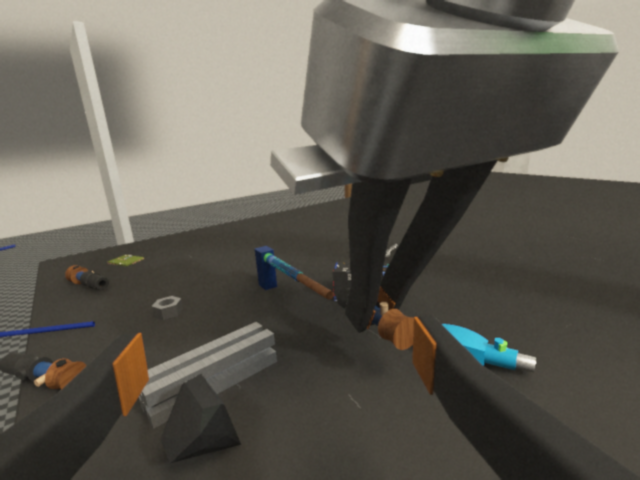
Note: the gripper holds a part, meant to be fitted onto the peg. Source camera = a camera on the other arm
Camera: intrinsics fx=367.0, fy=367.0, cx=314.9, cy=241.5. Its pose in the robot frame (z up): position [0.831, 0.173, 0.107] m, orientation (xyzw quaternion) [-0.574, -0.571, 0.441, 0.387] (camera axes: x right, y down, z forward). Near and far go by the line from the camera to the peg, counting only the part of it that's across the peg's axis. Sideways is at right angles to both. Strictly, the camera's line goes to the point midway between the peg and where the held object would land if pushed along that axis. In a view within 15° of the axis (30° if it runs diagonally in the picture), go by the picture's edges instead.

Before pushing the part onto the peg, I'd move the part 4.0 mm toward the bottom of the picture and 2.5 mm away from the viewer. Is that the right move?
Not yet. Tilt the part's tail end 3° away from the viewer, pivoting on its leading end. Then make that move, and push it straight on.
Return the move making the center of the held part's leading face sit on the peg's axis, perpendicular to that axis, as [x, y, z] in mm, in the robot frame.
[0.4, -0.6, -4.6]
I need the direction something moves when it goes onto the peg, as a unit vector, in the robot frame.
[-0.82, -0.57, 0.00]
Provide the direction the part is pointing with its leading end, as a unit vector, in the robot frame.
[-0.85, -0.53, -0.04]
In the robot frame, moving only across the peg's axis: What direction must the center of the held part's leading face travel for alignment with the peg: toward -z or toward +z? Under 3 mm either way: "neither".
-z
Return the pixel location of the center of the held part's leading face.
(345, 297)
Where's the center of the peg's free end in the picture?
(329, 295)
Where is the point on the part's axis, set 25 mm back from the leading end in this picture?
(369, 311)
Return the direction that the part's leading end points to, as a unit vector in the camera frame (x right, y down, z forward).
[-0.49, -0.21, 0.85]
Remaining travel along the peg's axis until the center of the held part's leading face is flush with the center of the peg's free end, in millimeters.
16.1 mm
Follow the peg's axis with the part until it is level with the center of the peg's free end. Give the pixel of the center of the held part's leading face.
(330, 288)
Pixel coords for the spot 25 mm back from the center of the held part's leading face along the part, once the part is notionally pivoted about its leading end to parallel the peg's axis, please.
(371, 312)
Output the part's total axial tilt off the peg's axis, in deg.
3
